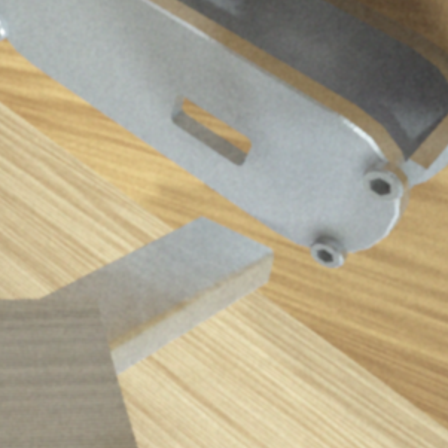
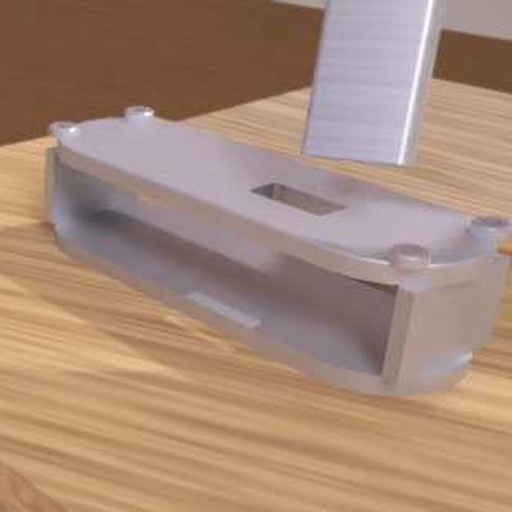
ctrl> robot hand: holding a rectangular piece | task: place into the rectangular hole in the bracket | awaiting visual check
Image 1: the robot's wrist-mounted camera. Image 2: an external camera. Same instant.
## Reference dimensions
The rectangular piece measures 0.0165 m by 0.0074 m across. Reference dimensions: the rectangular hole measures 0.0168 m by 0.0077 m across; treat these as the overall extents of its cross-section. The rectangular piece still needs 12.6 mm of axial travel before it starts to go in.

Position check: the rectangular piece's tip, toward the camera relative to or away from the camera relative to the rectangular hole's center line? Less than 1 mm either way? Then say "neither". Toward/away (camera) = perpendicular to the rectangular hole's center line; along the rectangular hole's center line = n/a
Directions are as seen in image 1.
away
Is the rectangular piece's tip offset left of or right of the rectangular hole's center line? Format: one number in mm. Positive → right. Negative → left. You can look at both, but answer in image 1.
18
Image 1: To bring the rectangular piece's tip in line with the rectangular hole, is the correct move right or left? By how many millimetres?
left, 18 mm
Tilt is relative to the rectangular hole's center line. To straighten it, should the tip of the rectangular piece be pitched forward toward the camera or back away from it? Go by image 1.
The tip should be pitched forward toward the camera.
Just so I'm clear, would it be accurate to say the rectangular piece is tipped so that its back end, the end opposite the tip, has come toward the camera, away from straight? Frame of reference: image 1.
Yes
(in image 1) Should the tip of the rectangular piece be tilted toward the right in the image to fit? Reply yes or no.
no
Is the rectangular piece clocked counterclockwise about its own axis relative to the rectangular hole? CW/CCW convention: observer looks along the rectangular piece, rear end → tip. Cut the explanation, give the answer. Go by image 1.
yes
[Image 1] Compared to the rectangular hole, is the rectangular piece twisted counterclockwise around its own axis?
yes
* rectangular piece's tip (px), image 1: [232, 249]
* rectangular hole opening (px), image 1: [209, 130]
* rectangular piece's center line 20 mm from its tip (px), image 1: [155, 292]
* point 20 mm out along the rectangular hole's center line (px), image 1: [139, 196]
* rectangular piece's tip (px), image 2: [356, 160]
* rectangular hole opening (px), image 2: [296, 198]
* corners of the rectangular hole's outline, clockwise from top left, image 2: [246, 190], [275, 182], [349, 207], [319, 216]
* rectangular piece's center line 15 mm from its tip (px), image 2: [374, 63]
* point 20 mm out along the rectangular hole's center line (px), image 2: [312, 85]
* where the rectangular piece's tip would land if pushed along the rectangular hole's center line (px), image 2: [344, 235]
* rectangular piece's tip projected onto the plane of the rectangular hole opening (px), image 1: [272, 206]
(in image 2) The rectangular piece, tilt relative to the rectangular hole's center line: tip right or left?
left
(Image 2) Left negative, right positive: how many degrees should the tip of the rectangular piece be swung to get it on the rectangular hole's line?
2°
